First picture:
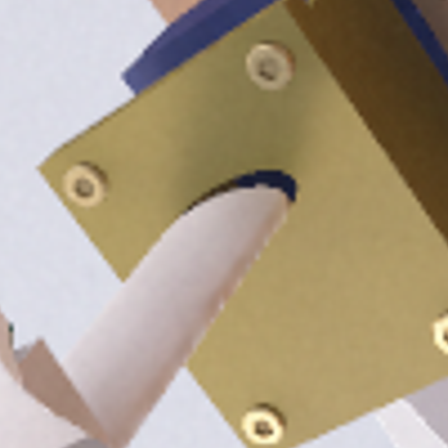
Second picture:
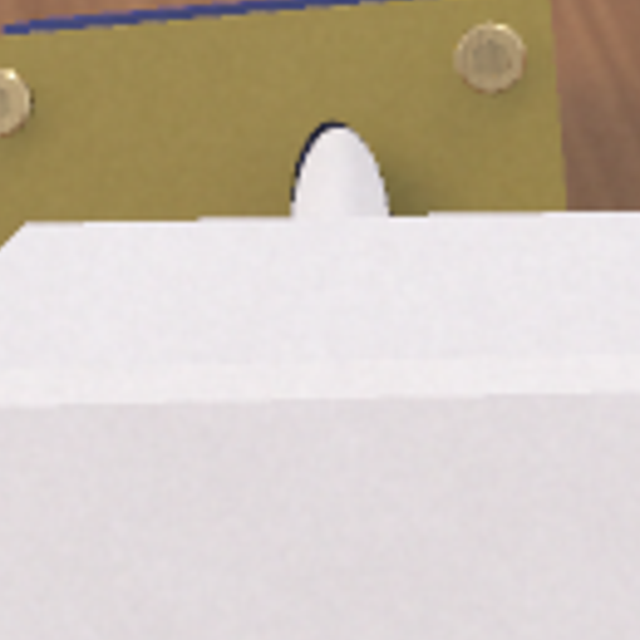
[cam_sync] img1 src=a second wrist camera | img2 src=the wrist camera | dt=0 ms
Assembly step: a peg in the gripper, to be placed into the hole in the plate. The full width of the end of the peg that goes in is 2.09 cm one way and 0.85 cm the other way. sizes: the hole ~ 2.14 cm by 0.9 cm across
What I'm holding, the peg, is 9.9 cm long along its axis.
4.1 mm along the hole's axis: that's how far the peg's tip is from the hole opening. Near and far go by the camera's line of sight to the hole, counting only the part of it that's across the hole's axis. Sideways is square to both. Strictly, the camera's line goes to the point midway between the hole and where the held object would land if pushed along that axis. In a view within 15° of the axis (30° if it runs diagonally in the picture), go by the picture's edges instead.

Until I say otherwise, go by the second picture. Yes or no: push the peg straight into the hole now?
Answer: No. Turn the peg 4° counterclockwise, as seen from its back end. Then slide it straight in.
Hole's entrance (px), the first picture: (231, 216)
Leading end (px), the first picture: (221, 229)
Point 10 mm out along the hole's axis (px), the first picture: (207, 249)
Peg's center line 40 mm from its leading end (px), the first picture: (115, 371)
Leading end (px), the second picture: (341, 250)
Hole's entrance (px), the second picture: (342, 243)
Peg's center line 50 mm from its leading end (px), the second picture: (340, 406)
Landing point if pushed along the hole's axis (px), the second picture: (342, 243)
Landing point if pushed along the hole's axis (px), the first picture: (230, 216)
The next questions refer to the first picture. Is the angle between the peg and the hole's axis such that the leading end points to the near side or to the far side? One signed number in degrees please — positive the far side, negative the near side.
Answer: 2
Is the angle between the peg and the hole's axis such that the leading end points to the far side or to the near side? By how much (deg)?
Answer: Far side, 2°
